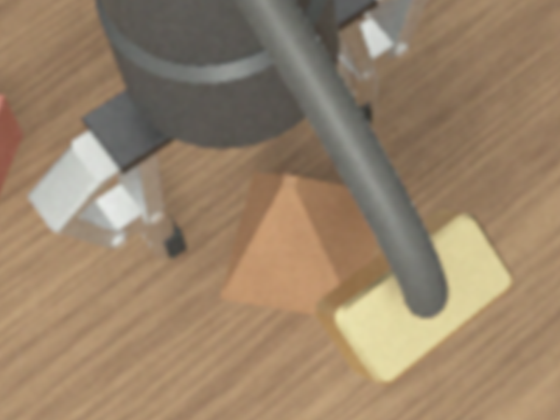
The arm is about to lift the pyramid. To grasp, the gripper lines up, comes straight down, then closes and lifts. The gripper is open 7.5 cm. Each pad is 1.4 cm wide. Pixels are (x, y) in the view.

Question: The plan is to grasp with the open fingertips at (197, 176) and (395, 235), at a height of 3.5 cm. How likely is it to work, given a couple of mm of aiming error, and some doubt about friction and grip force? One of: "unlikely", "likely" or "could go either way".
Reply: likely
